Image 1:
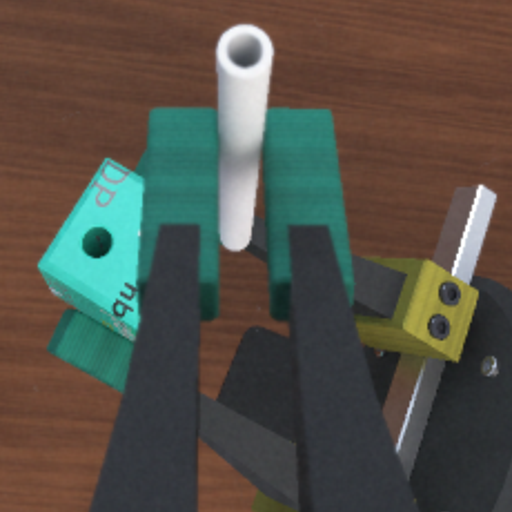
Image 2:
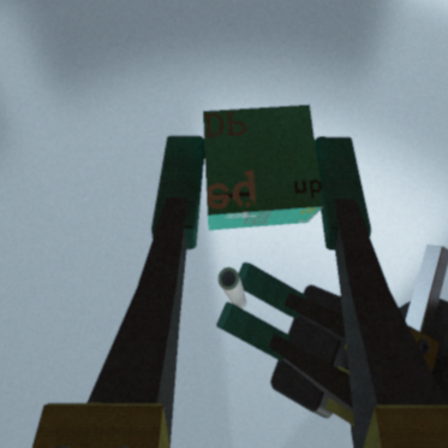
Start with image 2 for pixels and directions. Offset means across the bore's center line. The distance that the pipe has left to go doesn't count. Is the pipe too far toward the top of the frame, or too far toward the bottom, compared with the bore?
Too far toward the bottom

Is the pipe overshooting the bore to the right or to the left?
left

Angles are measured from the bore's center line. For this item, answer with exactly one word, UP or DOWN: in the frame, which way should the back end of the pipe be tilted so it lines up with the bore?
UP

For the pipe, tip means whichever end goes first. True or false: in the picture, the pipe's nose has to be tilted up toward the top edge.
False

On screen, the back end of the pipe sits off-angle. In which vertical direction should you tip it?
Up

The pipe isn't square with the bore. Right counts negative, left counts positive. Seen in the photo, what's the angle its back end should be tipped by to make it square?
4°

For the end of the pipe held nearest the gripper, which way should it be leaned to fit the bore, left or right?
left

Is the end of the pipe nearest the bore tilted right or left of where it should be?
left
